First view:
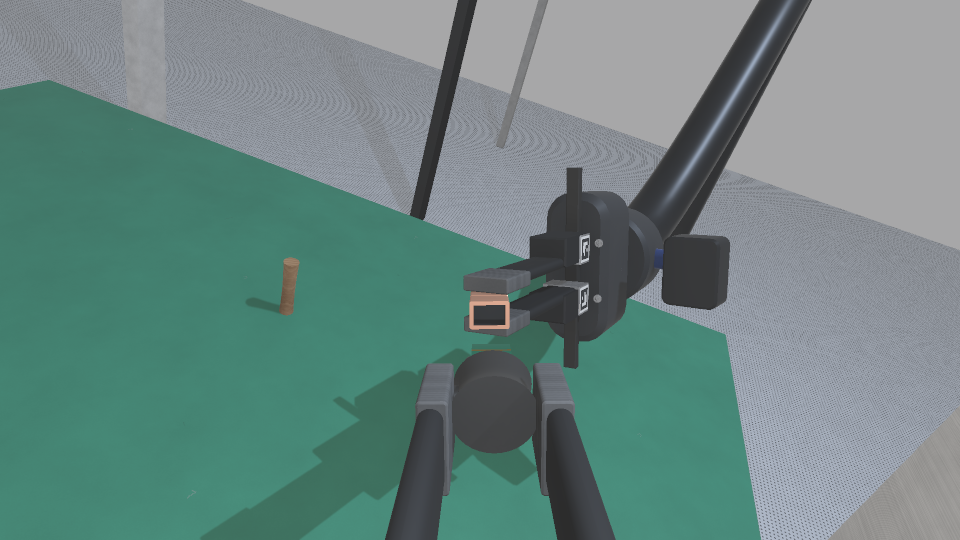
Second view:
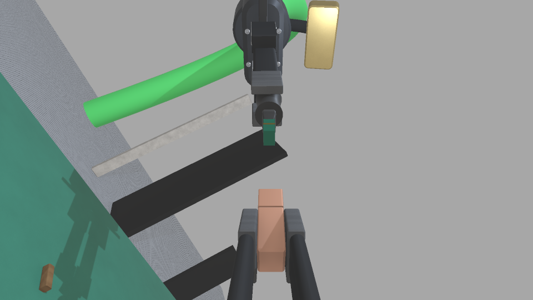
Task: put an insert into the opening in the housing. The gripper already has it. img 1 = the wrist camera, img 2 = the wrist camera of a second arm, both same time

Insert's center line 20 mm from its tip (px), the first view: (492, 375)
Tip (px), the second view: (269, 138)
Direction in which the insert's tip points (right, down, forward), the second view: [0.00, 0.62, -0.78]
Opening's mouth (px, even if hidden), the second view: (270, 200)
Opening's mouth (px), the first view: (489, 315)
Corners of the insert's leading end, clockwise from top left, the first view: (472, 344), (508, 343), (508, 365), (473, 365)
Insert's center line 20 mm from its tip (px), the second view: (269, 120)
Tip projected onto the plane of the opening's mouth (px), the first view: (489, 315)

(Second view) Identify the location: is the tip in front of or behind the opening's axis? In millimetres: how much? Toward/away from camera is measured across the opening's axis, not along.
0.0 mm
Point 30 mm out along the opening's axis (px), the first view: (490, 334)

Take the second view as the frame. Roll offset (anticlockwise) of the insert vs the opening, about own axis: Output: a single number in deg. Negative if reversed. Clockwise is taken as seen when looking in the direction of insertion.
0.0
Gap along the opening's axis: 53.5 mm
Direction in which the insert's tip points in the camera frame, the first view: [0.00, -0.16, 0.99]
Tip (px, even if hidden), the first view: (490, 354)
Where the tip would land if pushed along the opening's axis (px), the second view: (269, 200)
